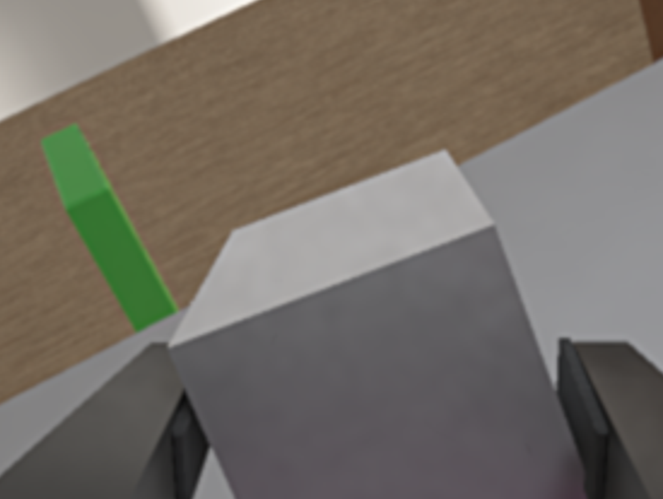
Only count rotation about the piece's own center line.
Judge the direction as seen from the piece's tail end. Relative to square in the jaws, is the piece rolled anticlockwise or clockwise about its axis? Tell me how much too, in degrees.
Anticlockwise, 21°

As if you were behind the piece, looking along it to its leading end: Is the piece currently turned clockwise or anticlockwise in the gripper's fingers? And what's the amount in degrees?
Anticlockwise, 21°
